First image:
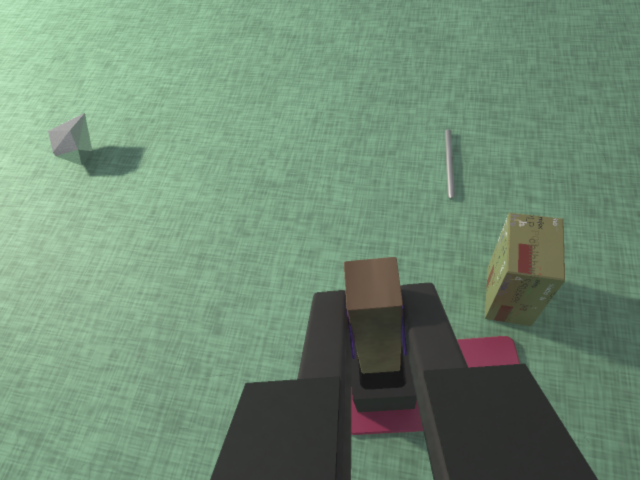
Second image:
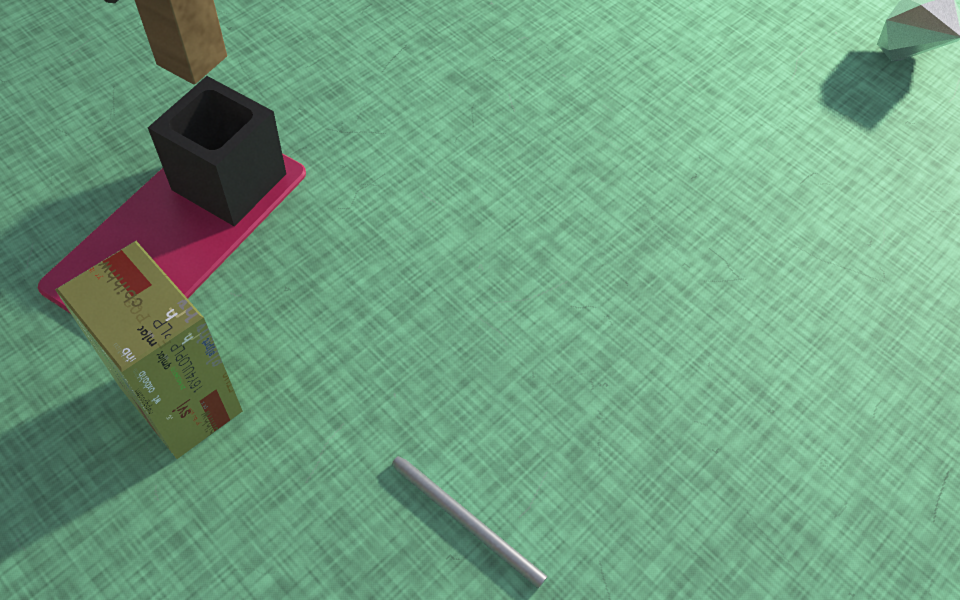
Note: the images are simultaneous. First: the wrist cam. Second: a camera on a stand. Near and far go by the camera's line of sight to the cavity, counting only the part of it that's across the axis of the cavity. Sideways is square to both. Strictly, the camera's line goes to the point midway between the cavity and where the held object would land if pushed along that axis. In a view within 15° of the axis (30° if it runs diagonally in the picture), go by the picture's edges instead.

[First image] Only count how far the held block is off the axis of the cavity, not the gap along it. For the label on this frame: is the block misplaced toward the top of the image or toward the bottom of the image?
Bottom
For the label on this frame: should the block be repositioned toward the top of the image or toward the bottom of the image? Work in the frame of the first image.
Top
